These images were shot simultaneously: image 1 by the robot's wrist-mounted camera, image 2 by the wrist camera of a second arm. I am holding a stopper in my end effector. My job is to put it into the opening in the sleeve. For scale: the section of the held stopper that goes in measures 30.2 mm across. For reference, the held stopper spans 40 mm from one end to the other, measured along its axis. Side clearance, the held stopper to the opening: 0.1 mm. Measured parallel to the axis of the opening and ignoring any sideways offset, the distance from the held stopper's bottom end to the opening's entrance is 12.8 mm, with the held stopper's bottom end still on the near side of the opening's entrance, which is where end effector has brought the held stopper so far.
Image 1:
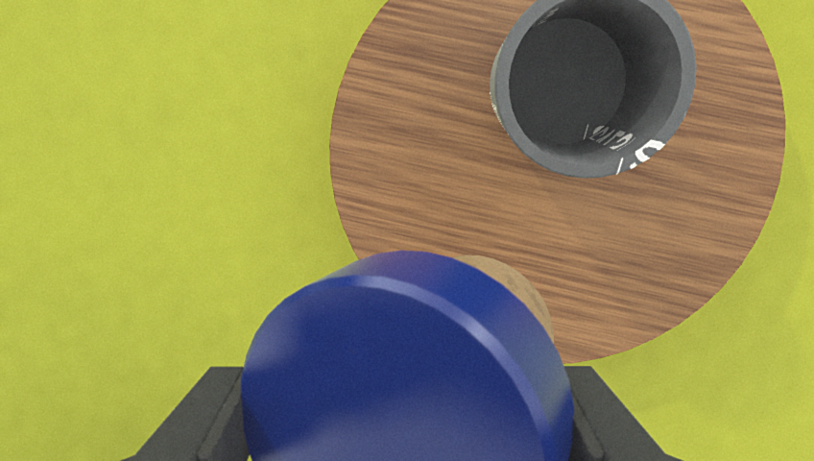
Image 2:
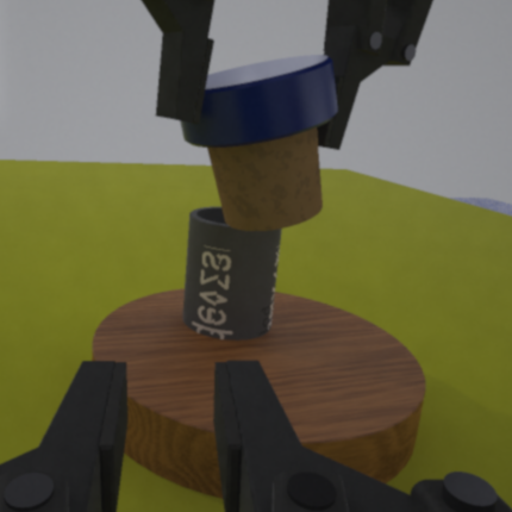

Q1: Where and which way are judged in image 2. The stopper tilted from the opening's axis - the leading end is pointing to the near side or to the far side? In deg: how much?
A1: far side, 9 degrees
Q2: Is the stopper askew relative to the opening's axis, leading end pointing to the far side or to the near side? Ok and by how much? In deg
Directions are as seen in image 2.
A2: far side, 9 degrees
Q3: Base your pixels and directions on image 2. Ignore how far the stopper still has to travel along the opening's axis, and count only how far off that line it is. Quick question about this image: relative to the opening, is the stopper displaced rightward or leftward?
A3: It's displaced rightward.
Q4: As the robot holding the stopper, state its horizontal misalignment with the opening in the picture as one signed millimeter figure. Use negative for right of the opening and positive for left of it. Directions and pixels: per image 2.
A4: -12 mm
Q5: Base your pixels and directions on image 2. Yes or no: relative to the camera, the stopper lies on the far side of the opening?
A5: No
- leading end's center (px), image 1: [475, 330]
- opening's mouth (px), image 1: [593, 81]
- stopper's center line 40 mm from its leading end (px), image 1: [377, 447]
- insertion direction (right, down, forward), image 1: [0.12, -0.25, 0.96]
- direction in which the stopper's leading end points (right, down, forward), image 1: [0.40, -0.19, 0.90]
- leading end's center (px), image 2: [272, 211]
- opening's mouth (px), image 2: [235, 216]
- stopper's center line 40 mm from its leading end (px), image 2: [250, 73]
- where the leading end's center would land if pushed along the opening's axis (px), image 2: [268, 253]
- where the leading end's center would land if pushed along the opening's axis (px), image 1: [475, 304]
